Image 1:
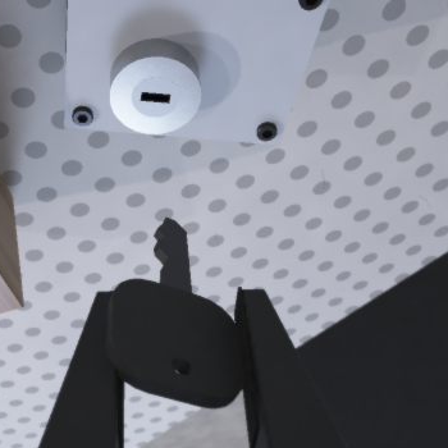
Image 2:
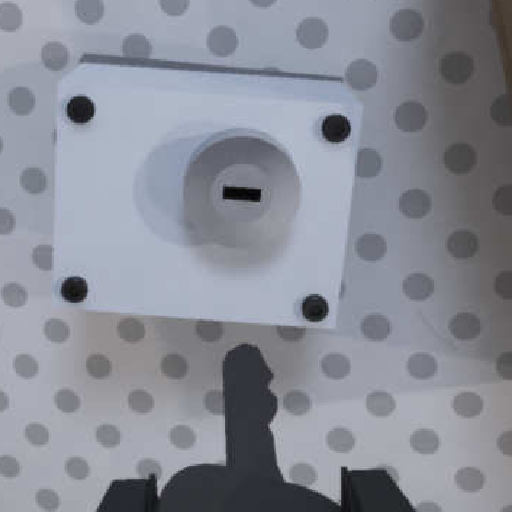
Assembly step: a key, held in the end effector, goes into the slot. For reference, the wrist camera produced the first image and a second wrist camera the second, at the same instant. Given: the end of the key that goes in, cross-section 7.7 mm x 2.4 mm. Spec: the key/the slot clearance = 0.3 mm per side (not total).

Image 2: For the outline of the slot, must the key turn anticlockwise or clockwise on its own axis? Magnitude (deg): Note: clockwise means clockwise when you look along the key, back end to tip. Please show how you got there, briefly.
Across its tip, its midline runs from (241, 348) to (255, 352)
Matched to the slot, that would run from (240, 350) to (255, 351)
So it's rolled about 16° clockwise
=> Anticlockwise, 16 degrees
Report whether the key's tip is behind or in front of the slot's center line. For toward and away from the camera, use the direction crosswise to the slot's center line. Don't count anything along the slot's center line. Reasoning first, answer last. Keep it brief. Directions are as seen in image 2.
Image 2: tip at (248, 350), slot at (241, 193)
Image 1: tip at (168, 222), slot at (155, 97)
Let g be the gap along the axis, d the offset away from image 2's camera, and s the offset to the right in image 2
s ≈ -1.4 mm
In image 2 it looks 23.9 mm out along the axis: 0.3 g + 0.95 d + 0.01 s = 23.9
In image 1 it looks 27.2 mm out along the axis: 0.6 g - 0.8 d - 0.01 s = 27.2
Solving: g = 55.5 mm, d = 7.6 mm
=> Behind
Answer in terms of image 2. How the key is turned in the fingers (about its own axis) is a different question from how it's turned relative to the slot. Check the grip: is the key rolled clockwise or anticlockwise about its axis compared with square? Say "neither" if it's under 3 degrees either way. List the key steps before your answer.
Across its tip, its midline runs from (241, 348) to (255, 352)
Square in the fingers, that would run from (240, 350) to (255, 350)
So it's rolled about 23° clockwise
=> Clockwise
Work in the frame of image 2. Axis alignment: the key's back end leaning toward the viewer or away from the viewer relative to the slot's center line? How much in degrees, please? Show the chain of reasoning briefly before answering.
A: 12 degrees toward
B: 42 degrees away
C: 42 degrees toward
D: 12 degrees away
Tip at (248, 350)
20 mm back along its center line: (256, 454)
If it were straight, that would be at (254, 428)
The difference has a component of 27.8 px away from the viewer
At about 6.82 px/mm, that's 27.8 / 6.82 = 4.1 mm
Its back end leans asin(4.1 / 20) = 12° that way, so its tip points toward the viewer
=> D
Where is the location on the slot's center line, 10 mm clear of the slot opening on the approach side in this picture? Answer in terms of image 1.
(156, 120)
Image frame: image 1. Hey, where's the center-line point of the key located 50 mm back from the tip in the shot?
(178, 388)
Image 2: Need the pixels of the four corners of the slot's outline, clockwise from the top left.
(223, 185), (261, 188), (260, 201), (222, 199)
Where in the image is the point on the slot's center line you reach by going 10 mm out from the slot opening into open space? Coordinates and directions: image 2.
(243, 208)
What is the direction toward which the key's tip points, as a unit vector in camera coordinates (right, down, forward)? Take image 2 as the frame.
[0.01, -0.44, 0.90]
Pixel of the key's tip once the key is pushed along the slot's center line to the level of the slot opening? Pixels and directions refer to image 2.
(238, 226)
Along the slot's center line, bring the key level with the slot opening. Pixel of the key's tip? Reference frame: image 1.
(159, 74)
